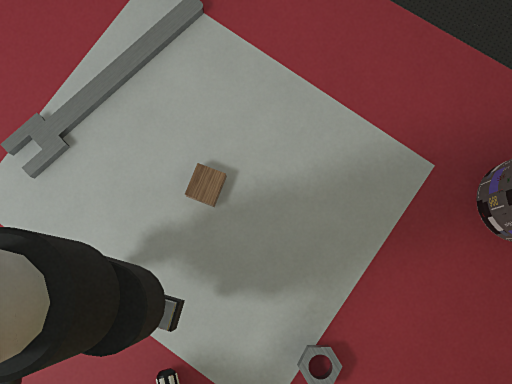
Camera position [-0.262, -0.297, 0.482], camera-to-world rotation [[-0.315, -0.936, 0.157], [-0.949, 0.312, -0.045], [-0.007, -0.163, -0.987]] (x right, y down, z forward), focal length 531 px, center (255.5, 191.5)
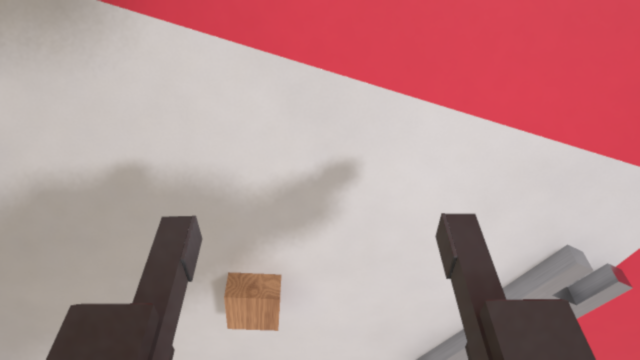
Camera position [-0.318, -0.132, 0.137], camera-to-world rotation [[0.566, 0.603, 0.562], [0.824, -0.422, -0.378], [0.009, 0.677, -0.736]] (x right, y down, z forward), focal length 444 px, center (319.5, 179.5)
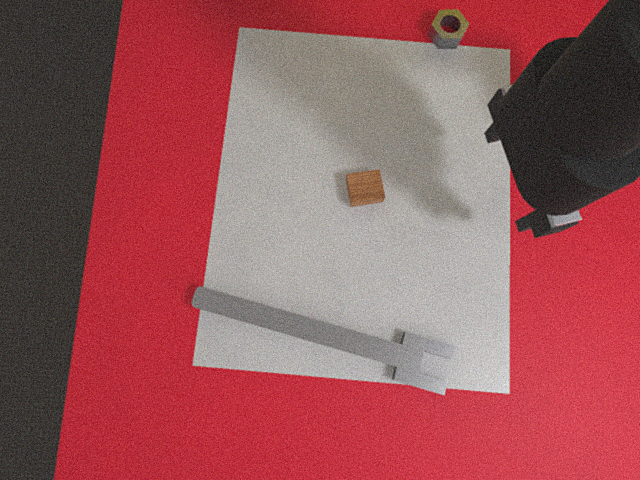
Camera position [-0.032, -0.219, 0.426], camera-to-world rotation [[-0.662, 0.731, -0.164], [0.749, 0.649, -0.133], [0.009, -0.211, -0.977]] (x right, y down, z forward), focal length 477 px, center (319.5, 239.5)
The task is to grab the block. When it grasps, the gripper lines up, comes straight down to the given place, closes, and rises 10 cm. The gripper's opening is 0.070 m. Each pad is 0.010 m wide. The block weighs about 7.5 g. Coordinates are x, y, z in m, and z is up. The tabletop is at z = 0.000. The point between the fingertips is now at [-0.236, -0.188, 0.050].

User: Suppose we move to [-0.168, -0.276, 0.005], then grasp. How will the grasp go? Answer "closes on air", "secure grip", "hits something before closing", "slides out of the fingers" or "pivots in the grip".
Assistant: secure grip
